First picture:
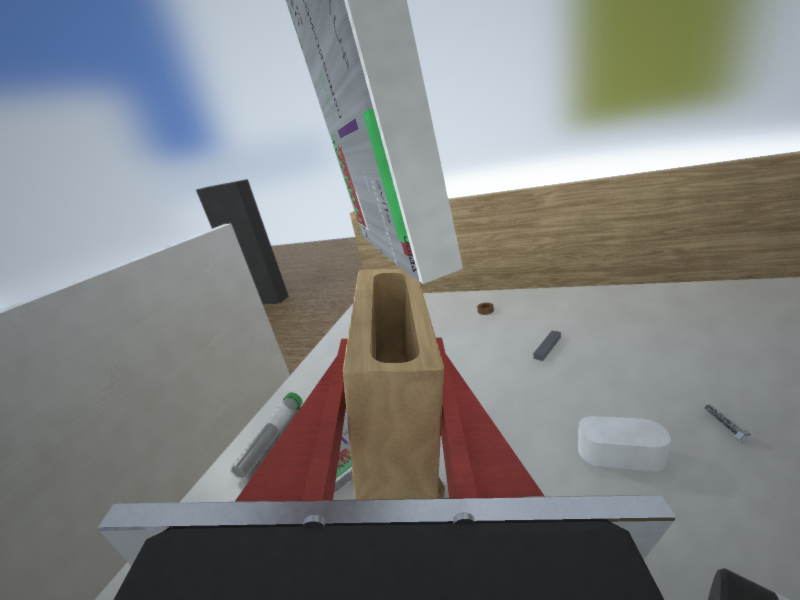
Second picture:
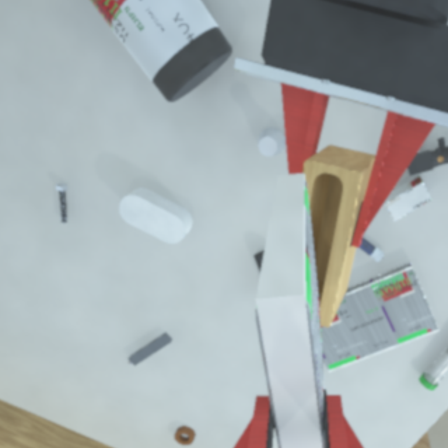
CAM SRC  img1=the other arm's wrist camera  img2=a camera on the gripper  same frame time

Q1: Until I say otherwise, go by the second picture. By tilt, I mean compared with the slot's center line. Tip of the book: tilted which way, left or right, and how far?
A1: 14° to the left
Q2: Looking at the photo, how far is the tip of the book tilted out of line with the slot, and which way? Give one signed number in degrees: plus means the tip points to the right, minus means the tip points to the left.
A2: -14°
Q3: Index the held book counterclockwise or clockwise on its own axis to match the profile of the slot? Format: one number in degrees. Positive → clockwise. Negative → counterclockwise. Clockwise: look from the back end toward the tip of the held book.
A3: 15
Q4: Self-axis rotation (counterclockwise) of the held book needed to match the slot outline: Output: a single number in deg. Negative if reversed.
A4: -15
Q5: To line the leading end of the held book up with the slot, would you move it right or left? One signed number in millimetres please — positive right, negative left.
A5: 2.5
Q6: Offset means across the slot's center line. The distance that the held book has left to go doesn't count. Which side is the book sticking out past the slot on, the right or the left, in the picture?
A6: left
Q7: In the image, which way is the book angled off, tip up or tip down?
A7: Tip up
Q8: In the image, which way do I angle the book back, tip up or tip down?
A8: Tip down
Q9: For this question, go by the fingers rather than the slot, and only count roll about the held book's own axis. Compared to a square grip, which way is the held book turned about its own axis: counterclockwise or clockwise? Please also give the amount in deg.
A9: counterclockwise, 5°
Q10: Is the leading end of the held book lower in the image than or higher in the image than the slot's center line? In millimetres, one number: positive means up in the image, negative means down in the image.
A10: 5.0
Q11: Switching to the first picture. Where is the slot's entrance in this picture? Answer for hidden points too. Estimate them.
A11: [391, 306]
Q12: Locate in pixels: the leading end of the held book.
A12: [399, 247]
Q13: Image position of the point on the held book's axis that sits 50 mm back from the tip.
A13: [357, 99]
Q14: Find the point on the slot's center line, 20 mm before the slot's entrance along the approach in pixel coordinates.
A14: [390, 260]
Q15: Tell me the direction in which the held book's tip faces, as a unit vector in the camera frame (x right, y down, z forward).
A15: [0.26, 0.87, 0.41]
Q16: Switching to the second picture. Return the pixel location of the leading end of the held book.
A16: [300, 255]
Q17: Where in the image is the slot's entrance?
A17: [317, 248]
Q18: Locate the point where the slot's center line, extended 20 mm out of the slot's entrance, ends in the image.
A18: [308, 260]
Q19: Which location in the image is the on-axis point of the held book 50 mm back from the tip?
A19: [299, 299]
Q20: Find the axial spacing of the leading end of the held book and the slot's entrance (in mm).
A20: 26.6 mm
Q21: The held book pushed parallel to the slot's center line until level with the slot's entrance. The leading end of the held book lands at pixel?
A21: [312, 239]
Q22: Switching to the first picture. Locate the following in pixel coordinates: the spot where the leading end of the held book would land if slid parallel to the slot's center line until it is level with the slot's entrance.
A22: [400, 310]
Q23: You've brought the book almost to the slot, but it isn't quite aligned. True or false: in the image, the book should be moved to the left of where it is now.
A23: True
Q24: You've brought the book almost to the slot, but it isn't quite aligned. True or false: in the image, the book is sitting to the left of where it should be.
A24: False
